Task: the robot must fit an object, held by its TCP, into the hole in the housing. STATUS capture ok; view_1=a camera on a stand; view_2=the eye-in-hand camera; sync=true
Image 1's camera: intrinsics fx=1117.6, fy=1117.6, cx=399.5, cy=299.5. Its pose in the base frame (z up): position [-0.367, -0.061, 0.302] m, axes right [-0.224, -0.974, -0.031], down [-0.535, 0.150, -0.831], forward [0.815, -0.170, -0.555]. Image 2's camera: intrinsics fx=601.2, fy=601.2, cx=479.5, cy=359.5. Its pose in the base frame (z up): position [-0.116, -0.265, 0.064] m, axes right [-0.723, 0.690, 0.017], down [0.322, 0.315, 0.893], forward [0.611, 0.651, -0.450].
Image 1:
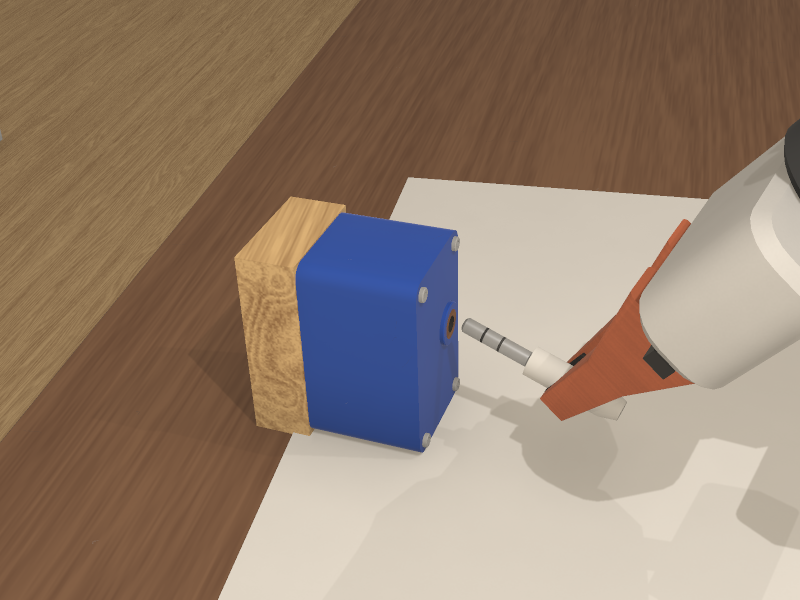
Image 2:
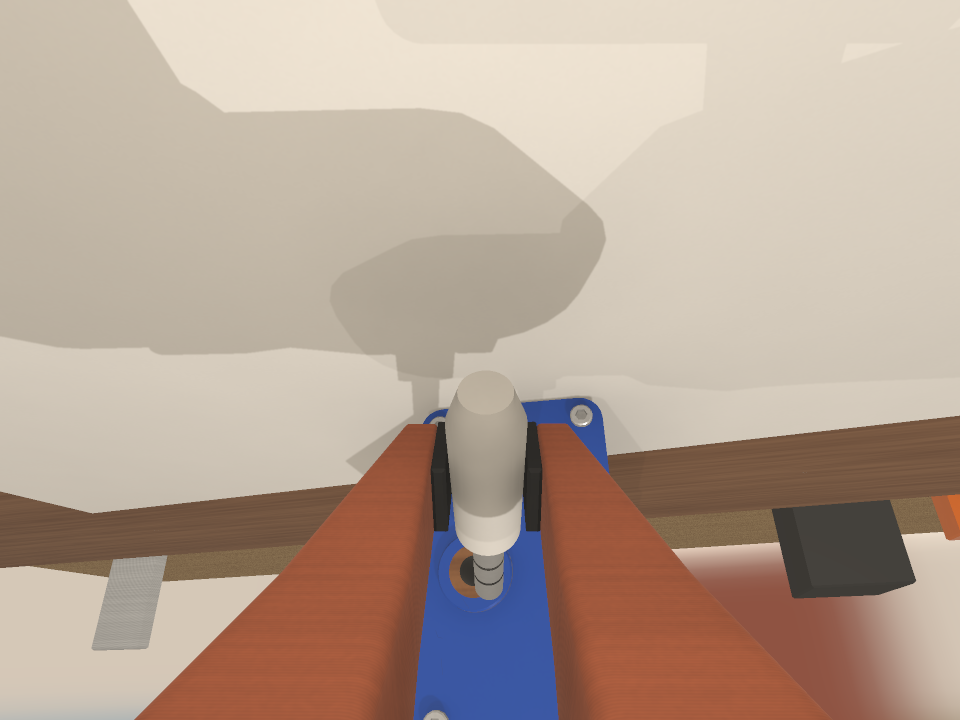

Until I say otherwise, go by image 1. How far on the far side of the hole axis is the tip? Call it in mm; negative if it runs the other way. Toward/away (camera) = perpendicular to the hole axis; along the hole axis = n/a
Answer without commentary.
-6.6

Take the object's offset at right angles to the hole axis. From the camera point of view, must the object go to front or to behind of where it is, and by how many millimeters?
To behind, 6.6 mm

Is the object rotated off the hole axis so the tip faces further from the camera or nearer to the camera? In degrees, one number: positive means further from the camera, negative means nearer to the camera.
-2

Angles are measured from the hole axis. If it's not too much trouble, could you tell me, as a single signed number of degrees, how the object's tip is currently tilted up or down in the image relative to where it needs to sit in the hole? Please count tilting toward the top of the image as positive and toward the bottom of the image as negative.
+18°

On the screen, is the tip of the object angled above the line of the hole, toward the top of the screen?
Yes
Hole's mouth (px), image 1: (451, 323)
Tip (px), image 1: (464, 323)
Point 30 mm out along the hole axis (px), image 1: (523, 337)
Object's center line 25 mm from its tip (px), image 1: (519, 354)
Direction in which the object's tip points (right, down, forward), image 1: [-0.84, -0.47, 0.26]
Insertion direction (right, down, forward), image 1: [-0.94, -0.17, 0.31]
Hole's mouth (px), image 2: (474, 570)
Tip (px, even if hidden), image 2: (489, 587)
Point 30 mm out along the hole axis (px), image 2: (445, 550)
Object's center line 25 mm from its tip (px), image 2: (488, 536)
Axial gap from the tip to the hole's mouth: 7.0 mm
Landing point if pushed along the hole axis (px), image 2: (493, 590)
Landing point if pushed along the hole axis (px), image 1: (447, 320)

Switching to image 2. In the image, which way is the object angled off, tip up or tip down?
Tip down

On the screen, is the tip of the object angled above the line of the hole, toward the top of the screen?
No
